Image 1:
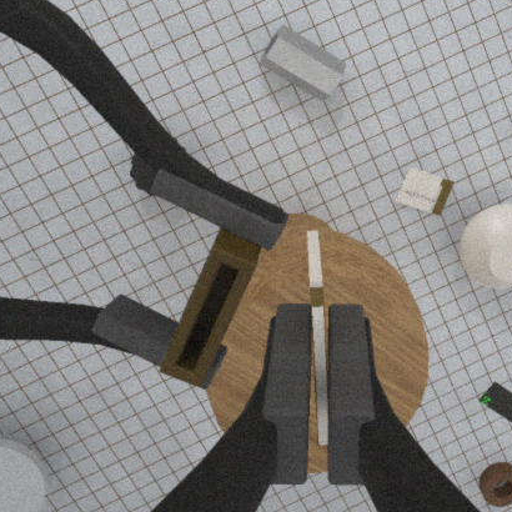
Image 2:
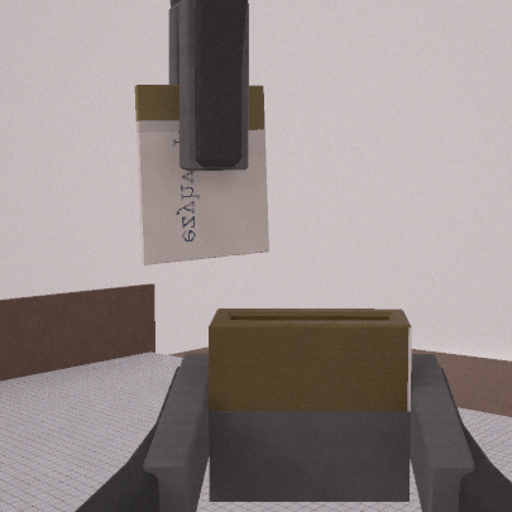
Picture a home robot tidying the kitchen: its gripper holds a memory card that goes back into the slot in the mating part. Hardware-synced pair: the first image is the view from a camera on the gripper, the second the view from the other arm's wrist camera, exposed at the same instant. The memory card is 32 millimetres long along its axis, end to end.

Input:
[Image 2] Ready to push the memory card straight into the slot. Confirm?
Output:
No. Tilt the memory card's tail end 2° to the right, pivoting on its leading end. Roll it 27° clockwise, as seen from its tail end. Move the memory card 17.8 mm to the right and 18.2 mm toward the viewer. Then slide it straight in.
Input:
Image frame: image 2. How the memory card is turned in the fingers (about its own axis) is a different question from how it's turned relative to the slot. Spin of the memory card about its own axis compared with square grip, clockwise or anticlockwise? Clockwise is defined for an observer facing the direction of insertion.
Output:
Anticlockwise
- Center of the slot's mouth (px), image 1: (206, 320)
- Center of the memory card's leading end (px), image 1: (315, 286)
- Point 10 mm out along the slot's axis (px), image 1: (198, 345)
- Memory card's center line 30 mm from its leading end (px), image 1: (320, 370)
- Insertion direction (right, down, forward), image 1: [-0.02, -0.21, 0.98]
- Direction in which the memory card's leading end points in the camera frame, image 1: [-0.06, -0.19, 0.98]
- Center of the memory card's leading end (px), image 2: (207, 257)
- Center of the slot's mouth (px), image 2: (310, 315)
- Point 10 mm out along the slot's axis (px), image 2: (310, 254)
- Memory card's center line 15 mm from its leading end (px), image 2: (204, 177)
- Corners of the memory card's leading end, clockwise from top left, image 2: (141, 263), (265, 250), (269, 251), (144, 265)
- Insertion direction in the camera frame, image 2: [-0.01, 1.00, 0.05]
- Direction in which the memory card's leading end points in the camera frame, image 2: [0.03, 1.00, 0.02]
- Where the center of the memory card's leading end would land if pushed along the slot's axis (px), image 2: (207, 290)
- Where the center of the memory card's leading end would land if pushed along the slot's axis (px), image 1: (315, 273)
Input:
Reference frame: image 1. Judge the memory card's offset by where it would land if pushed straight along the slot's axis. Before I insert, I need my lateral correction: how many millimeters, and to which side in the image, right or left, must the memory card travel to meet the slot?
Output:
20.6 mm, left
